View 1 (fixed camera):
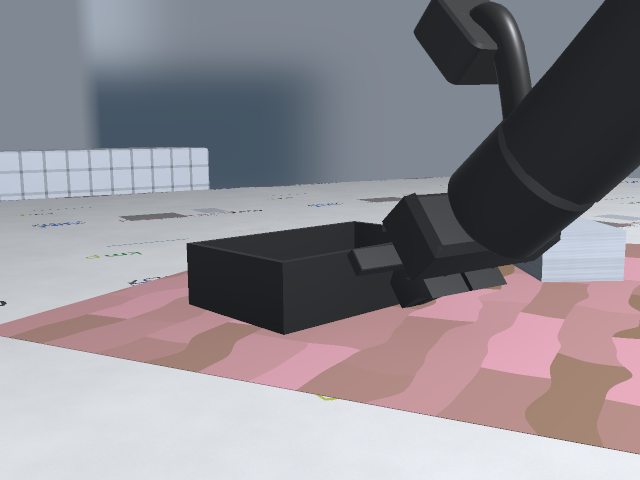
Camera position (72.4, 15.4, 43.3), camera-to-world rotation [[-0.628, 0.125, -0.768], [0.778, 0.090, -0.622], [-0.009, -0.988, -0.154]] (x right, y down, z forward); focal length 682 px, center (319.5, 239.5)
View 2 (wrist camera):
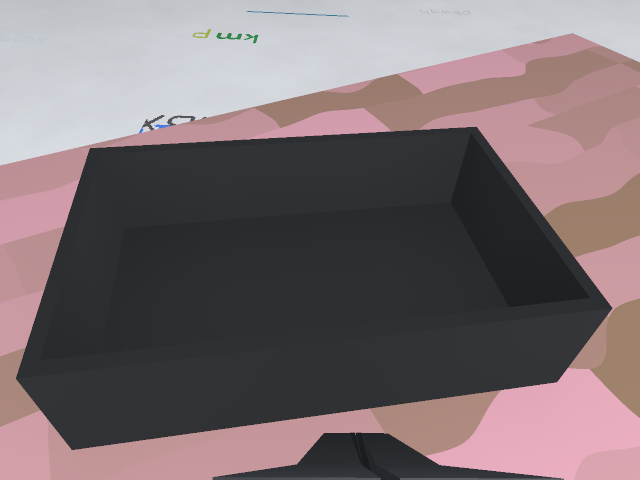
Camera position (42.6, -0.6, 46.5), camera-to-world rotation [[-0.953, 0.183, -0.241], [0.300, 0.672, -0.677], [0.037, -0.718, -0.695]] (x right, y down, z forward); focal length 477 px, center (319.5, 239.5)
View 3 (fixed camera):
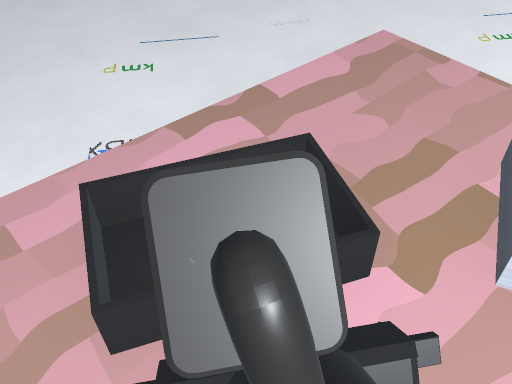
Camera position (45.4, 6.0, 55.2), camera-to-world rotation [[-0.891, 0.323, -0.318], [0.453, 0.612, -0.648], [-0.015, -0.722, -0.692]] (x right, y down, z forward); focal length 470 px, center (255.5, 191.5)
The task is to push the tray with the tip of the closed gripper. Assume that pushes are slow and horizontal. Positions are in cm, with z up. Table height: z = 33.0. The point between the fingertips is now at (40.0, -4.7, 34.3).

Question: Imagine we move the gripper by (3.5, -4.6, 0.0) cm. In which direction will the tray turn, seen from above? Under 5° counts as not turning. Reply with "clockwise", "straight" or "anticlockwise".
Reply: clockwise
